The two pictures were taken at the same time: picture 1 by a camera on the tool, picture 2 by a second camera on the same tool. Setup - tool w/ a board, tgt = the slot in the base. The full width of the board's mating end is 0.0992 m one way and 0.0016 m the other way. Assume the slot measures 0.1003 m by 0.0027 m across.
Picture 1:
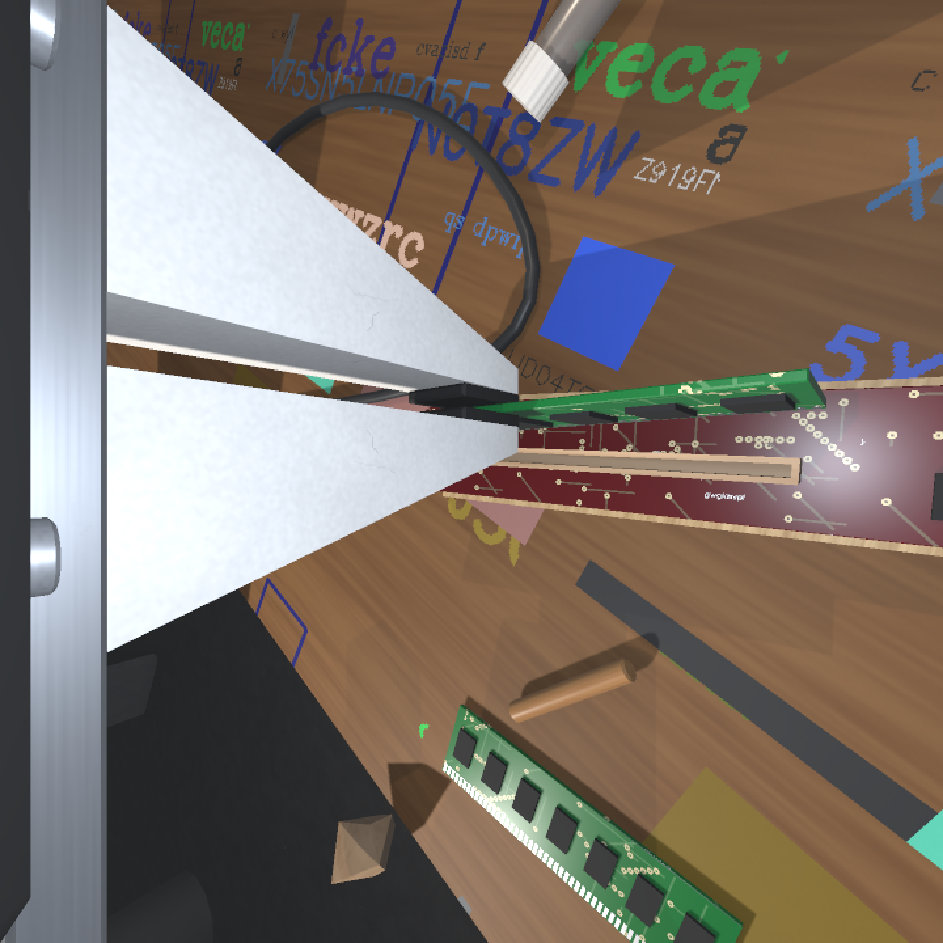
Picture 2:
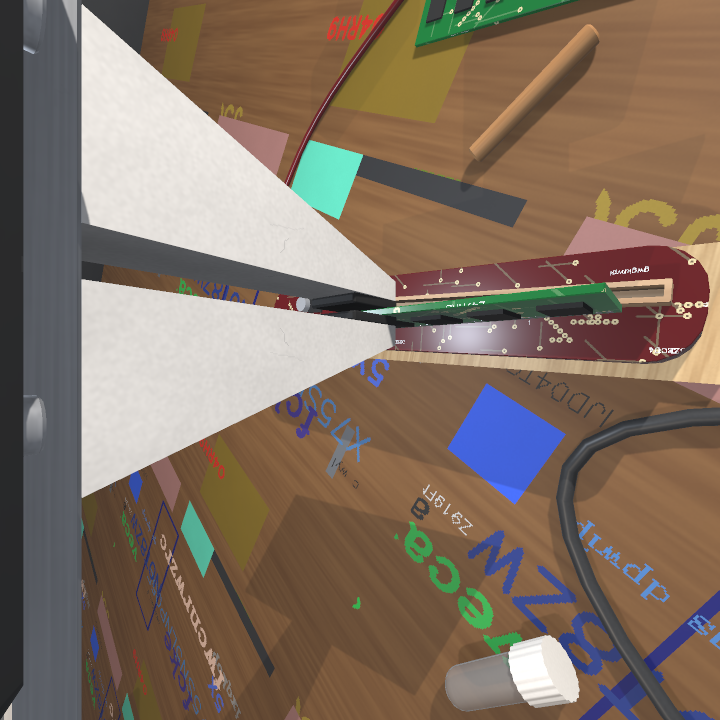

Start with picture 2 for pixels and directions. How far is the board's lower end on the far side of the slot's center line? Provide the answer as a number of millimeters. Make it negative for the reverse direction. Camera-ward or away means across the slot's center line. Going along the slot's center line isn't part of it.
3.5
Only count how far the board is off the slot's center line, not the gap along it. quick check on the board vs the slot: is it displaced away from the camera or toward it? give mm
away from the camera, 3.5 mm
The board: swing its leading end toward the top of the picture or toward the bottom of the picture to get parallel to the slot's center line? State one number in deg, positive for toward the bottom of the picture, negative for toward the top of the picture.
0
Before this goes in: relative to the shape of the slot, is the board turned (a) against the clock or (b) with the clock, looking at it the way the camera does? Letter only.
a
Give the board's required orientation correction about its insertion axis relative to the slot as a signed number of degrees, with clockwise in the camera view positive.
4°
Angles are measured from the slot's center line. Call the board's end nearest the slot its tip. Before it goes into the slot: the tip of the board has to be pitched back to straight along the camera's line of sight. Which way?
Toward the lens
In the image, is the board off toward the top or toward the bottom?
Bottom
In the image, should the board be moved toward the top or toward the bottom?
Top
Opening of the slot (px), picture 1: (557, 459)
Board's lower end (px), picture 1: (558, 423)
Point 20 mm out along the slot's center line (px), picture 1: (517, 459)
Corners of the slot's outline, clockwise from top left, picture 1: (419, 448), (782, 463), (781, 477), (419, 456)
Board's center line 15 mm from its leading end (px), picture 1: (522, 418)
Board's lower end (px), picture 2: (421, 324)
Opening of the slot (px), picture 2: (458, 300)
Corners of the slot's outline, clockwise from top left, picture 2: (347, 303), (655, 284), (654, 296), (347, 309)
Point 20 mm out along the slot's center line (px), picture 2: (425, 290)
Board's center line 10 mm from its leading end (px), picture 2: (403, 321)
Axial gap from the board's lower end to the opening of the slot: 11.8 mm
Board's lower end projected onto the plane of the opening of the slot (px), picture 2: (440, 327)
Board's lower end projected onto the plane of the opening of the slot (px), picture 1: (579, 426)
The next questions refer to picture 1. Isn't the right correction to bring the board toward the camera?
No
